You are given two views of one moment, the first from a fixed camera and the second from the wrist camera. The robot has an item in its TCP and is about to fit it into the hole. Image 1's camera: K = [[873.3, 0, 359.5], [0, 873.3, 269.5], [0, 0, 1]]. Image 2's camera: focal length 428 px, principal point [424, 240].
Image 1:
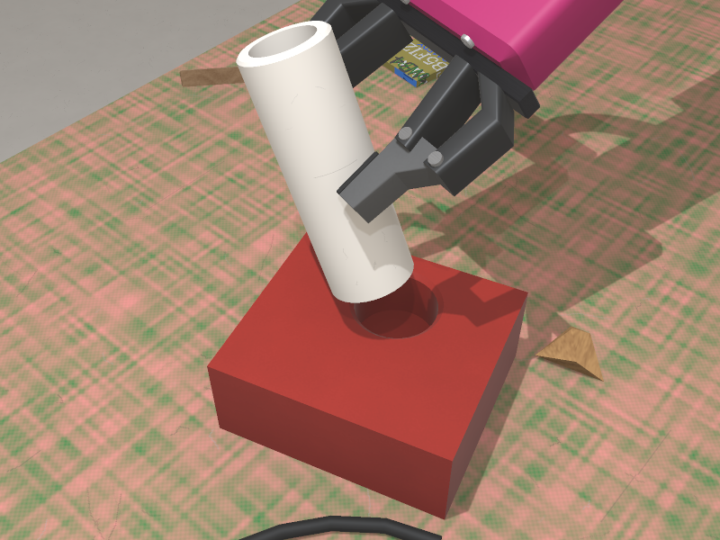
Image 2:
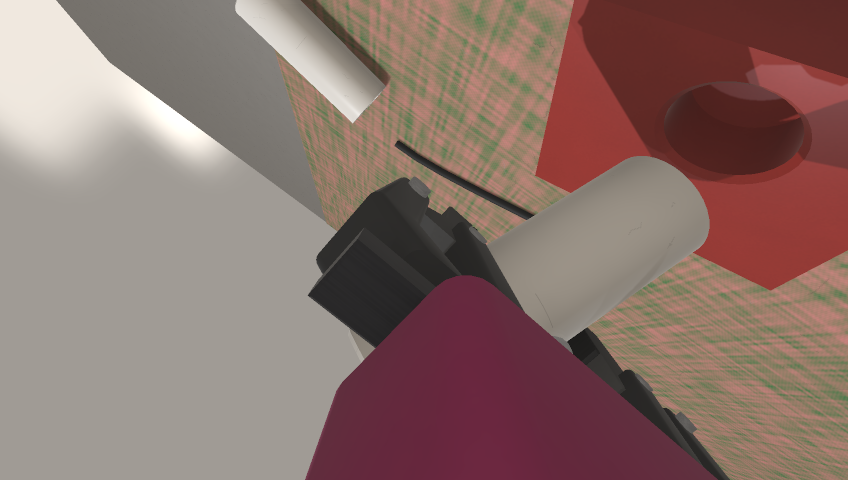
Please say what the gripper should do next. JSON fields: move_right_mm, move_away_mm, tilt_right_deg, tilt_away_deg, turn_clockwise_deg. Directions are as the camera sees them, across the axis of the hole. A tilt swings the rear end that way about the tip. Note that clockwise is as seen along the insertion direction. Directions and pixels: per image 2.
{"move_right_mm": 6.9, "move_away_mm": -9.7, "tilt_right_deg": 21, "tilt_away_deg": 6, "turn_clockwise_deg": 0}
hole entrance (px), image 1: [396, 302]
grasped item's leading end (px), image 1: [372, 275]
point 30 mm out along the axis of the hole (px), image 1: [398, 247]
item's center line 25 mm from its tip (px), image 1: [350, 218]
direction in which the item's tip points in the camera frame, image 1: [0.31, 0.80, 0.51]
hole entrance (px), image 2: [724, 137]
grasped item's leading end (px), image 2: [655, 206]
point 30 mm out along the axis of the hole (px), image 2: [681, 218]
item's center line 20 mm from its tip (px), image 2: [602, 240]
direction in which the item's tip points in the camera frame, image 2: [0.84, -0.50, 0.21]
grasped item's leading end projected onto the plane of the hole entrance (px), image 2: [686, 151]
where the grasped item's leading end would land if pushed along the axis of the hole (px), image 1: [371, 316]
